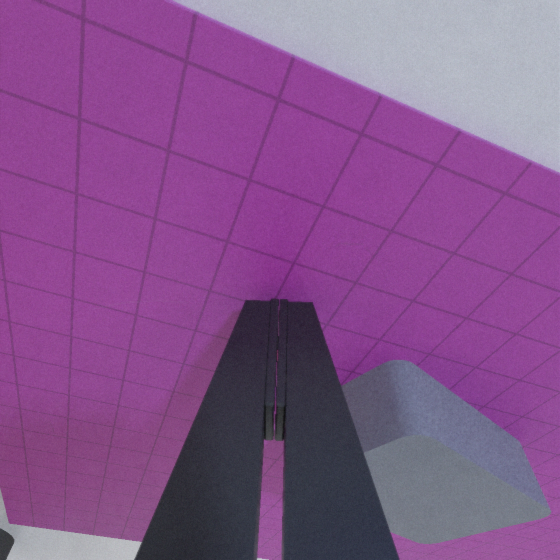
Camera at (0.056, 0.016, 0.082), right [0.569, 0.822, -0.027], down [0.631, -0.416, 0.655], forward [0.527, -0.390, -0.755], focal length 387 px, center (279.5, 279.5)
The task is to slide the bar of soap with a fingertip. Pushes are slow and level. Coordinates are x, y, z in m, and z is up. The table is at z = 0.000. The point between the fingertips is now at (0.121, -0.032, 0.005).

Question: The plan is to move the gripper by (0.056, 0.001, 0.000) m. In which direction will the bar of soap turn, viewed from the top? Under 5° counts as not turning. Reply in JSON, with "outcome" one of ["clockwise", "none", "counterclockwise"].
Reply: {"outcome": "none"}

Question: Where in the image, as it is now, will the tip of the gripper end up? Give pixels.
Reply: (368, 404)

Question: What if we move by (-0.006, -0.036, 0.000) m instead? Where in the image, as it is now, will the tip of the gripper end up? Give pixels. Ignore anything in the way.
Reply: (173, 349)
